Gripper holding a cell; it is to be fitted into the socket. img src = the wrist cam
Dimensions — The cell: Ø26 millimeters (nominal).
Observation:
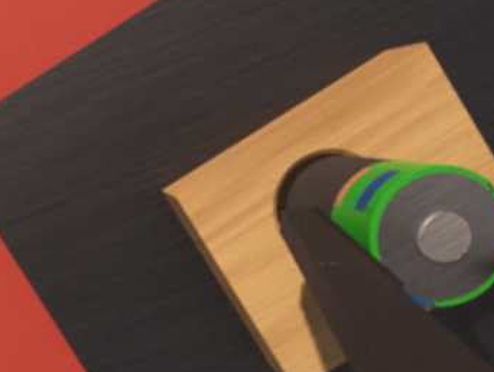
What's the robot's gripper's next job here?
It's lined up and straight, so push it straight in.
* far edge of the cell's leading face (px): (391, 223)
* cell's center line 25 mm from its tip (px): (383, 221)
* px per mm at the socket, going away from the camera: 4.0
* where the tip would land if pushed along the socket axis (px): (330, 206)
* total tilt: 0.0 degrees
